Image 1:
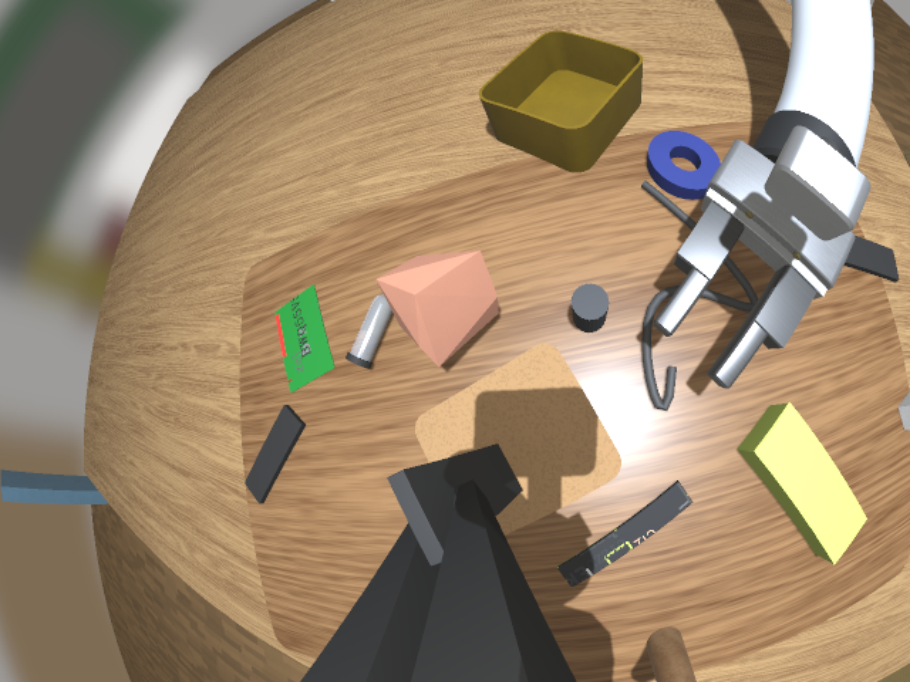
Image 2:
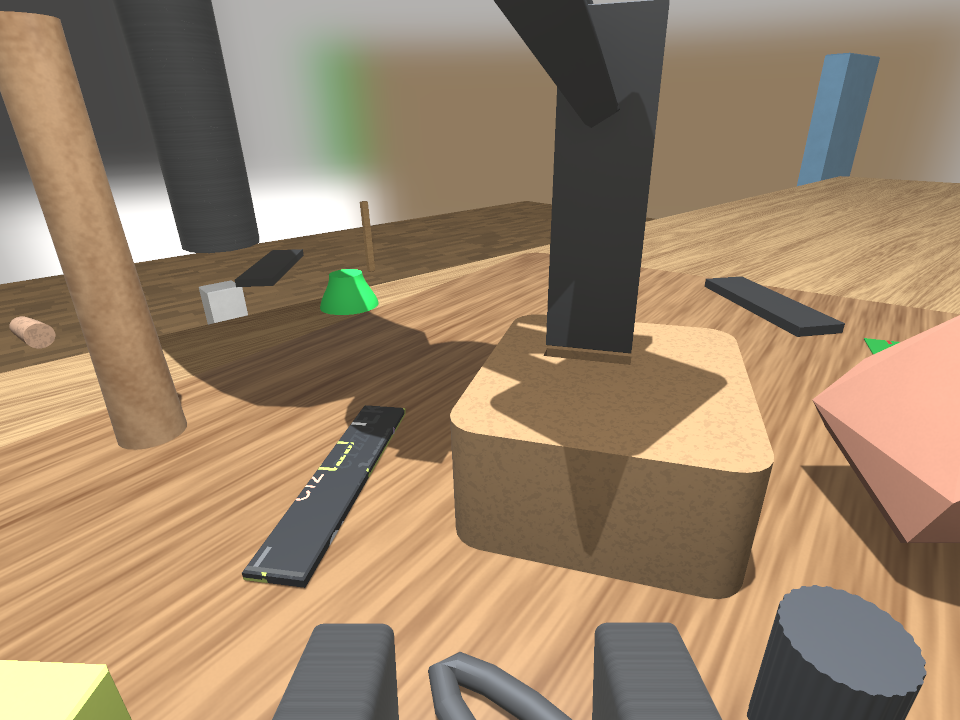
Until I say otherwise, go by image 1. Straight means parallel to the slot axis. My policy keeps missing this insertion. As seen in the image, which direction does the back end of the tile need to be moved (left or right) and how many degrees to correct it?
Right, 3 degrees
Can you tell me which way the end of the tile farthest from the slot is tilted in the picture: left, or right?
Left
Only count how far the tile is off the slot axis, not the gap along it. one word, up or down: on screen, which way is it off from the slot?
up
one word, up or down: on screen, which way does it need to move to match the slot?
down
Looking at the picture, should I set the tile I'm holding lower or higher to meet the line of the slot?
lower
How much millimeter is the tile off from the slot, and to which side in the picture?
1.0 mm to the right
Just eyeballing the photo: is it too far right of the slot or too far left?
It's too far right.
